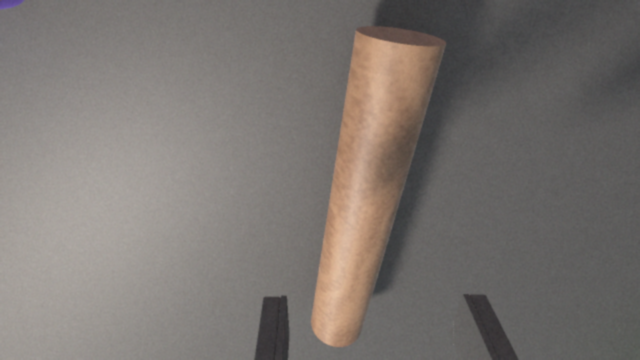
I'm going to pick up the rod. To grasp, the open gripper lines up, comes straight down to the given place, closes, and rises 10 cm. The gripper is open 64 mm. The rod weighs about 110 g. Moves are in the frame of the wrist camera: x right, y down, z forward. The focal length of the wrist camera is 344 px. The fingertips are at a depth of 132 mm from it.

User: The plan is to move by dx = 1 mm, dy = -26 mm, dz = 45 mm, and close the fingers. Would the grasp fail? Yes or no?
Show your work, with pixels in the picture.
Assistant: Open fingertips: [298, 230] and [423, 229]
Their height above the table: 31 mm
Way in: clear.
The fingers overlap it by 4 mm from their tips.
They meet a corner or a slope.
That's too steep for friction to hold.
Answer: Yes
